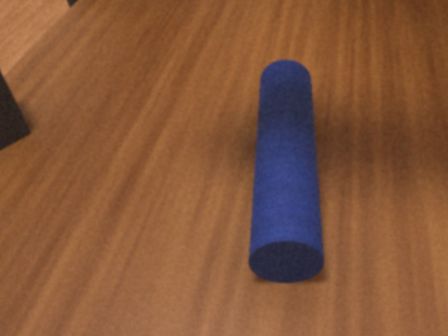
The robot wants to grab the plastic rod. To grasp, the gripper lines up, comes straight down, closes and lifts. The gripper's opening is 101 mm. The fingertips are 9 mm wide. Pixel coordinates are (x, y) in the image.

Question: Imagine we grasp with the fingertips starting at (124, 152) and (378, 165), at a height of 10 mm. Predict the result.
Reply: It's held firmly, and lifts cleanly.
